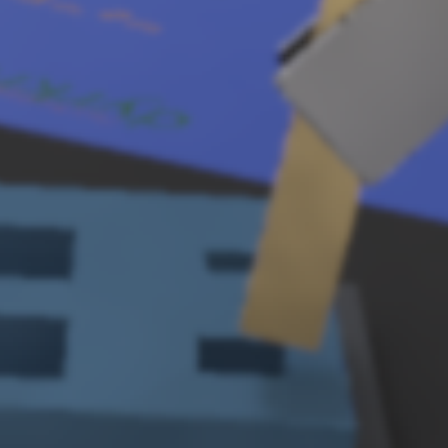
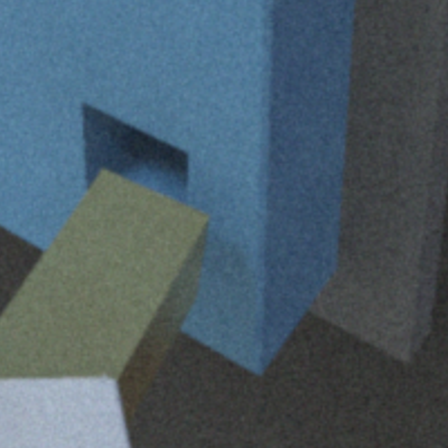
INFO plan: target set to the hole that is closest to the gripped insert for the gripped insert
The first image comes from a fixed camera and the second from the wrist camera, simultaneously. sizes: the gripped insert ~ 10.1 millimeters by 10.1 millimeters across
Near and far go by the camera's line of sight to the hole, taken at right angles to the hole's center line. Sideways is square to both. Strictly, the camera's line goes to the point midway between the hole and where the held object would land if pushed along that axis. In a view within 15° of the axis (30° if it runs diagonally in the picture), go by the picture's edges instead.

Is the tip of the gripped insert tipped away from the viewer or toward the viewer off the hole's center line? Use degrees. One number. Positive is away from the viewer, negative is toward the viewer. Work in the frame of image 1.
-5
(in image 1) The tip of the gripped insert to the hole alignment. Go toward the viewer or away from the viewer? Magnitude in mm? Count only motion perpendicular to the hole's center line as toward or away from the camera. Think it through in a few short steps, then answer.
Image 1: tip at (279, 329), hole at (242, 356)
Image 2: tip at (149, 233), hole at (134, 172)
Let g be the gap along the axis, d the offset away from image 1's camera, and s the offset to the right in image 1
s ≈ 4.4 mm
In image 1 it looks 3.6 mm out along the axis: 0.92 g + 0.4 d = 3.6
In image 2 it looks 2.9 mm out along the axis: 0.81 g - 0.53 d - 0.25 s = 2.9
Solving: g = 4.3 mm, d = -0.9 mm
Final answer: 0.9 mm away
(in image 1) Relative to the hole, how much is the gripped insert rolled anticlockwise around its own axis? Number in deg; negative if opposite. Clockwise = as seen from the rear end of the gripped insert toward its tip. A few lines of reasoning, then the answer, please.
Across its tip, its midline runs from (240, 319) to (318, 339)
Matched to the hole, that would run from (240, 321) to (318, 337)
So it's rolled about 5° clockwise
Final answer: -5
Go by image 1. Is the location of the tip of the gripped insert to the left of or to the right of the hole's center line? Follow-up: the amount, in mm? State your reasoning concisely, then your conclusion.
Tip at (279, 329), hole at (242, 356)
Gap along the axis ≈ 4.3 mm
Pushed straight in, it lands at (277, 361)
Its miss has a component of 35.3 px to the right
Scale that way ≈ 7.97 px/mm
Offset = 35.3 / 7.97 = 4.4 mm
Final answer: 4.4 mm right
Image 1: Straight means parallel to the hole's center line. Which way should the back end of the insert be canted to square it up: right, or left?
It should be canted left.
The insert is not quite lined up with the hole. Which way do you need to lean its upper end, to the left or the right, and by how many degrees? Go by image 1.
To the left, 9°
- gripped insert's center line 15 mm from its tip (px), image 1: (309, 215)
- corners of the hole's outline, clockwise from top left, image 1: (196, 335), (284, 340), (289, 377), (197, 372)
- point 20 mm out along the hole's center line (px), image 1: (254, 205)
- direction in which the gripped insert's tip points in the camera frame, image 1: [-0.24, 0.97, 0.05]
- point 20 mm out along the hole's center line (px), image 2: (2, 315)
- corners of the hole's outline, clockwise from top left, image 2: (81, 101), (188, 152), (188, 245), (86, 190)
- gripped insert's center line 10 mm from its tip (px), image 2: (102, 310)
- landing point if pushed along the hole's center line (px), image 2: (175, 203)
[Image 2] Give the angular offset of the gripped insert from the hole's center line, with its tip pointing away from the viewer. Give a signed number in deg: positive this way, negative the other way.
8
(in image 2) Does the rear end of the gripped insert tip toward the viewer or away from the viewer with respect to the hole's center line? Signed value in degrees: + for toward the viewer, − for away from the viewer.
8
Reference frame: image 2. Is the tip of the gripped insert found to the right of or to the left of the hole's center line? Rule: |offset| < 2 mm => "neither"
right
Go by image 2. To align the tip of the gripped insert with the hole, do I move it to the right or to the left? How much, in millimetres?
4.4 mm left
